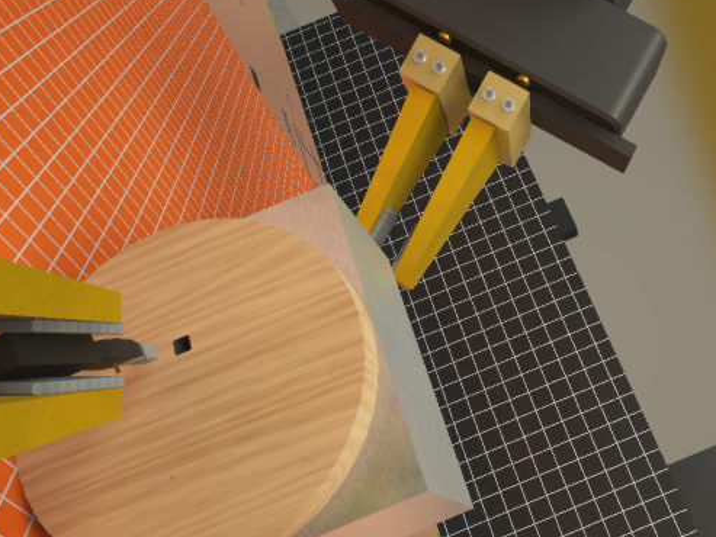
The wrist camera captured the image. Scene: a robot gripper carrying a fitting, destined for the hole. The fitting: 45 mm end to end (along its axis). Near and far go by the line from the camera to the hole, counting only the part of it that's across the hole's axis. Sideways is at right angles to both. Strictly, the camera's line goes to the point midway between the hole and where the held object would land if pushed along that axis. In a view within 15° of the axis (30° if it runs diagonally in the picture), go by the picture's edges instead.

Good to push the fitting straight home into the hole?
Not yet. Tilt the fitting's rear end 14° up in the image and 14° away from the camera, pivoting on its tip. Shift the fitting 5.2 mm up in the image and 4.7 mm toward the camera. Then guide it straight in.
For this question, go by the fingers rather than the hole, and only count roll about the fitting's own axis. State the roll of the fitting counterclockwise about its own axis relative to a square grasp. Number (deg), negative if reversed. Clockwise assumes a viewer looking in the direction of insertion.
+23
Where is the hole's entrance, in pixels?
(182, 345)
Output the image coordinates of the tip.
(148, 353)
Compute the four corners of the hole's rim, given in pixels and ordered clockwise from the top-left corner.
(172, 340), (188, 334), (191, 349), (175, 356)
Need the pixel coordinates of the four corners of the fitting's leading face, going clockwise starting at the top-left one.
(137, 349), (152, 342), (159, 358), (143, 364)
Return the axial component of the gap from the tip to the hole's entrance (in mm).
2.7 mm
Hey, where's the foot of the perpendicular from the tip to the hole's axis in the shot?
(175, 341)
